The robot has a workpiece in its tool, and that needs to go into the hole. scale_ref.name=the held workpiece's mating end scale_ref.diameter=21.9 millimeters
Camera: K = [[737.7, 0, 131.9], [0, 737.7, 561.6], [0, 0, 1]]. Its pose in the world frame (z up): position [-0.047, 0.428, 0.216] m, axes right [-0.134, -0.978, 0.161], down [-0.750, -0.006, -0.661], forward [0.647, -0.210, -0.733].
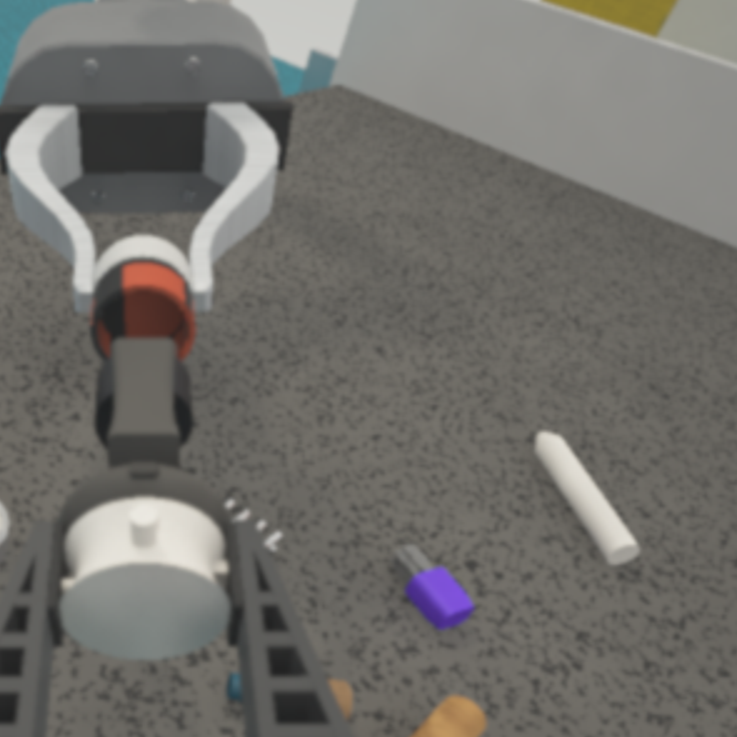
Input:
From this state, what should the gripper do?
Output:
It's lined up and straight, so slide it straight in.

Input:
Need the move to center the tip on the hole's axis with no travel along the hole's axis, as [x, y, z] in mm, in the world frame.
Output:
[0.0, 0.0, -0.3]

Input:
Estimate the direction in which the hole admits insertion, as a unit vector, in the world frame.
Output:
[0.99, -0.13, 0.06]

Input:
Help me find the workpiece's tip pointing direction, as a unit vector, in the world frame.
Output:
[0.99, -0.13, 0.06]

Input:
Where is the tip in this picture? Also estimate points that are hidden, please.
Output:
x=143, y=383

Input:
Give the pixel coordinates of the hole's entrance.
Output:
x=142, y=333

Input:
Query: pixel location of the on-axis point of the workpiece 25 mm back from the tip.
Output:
x=143, y=457

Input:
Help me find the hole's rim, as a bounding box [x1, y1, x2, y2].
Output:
[97, 292, 187, 370]

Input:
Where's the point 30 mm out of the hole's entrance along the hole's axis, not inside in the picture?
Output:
x=143, y=411

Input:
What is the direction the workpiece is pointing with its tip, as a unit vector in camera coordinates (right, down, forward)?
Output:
[0.01, -0.78, 0.63]

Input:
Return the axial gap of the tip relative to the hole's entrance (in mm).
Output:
20

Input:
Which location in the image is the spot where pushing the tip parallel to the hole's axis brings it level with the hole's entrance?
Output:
x=143, y=332

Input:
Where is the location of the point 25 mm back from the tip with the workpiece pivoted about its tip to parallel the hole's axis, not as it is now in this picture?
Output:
x=143, y=457

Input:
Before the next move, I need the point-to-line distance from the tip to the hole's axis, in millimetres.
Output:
0
